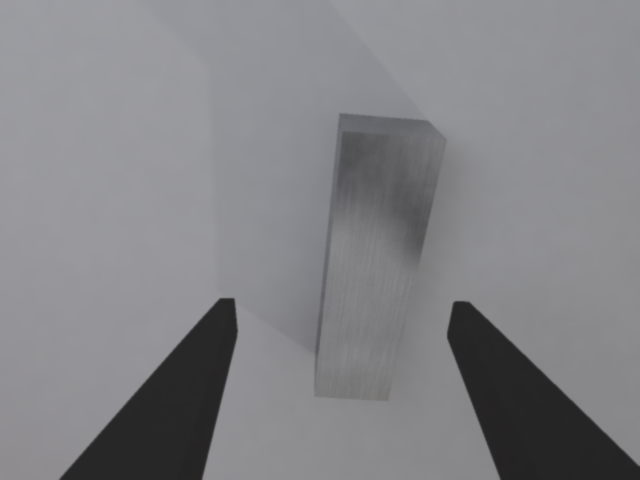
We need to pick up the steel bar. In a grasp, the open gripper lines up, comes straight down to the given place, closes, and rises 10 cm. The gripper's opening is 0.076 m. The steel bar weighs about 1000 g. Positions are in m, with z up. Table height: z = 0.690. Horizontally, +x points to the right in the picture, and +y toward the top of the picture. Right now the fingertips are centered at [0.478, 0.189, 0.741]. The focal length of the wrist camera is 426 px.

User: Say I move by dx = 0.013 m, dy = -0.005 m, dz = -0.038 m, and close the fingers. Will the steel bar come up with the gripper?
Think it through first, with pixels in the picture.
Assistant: Open fingertips: [281, 269] and [454, 271]
Their height above the table: 0.013 m
Way in: clear.
The fingers overlap it by 0.015 m from their tips.
Width at the pads: 0.036 m
Once gripped, the pads press on it head-on.
Weight: about 1000 g
Center of mass: [366, 271], 0.000 m horizontally from the middle of where it's gripped
The pads can hold that.
Answer: Yes.

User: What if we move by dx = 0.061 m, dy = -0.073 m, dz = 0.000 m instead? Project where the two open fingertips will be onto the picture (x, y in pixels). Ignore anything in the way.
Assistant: [392, 448] and [565, 450]
